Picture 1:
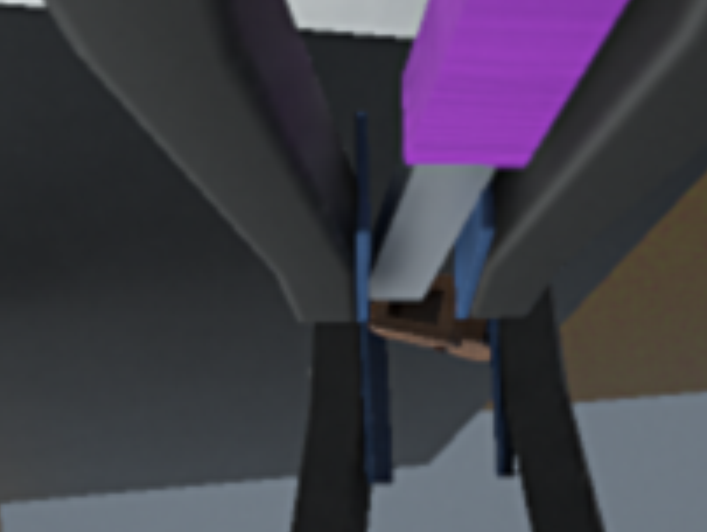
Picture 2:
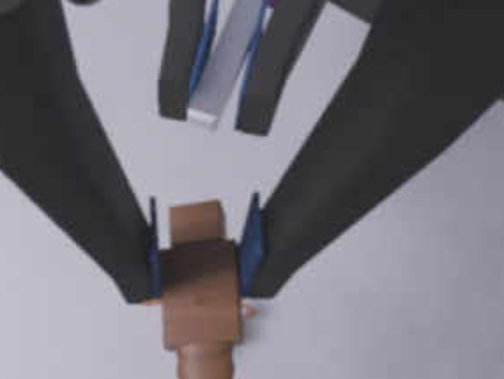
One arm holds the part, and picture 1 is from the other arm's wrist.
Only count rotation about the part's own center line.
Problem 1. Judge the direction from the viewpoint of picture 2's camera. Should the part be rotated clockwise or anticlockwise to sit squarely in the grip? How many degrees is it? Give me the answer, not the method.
14.4 degrees clockwise
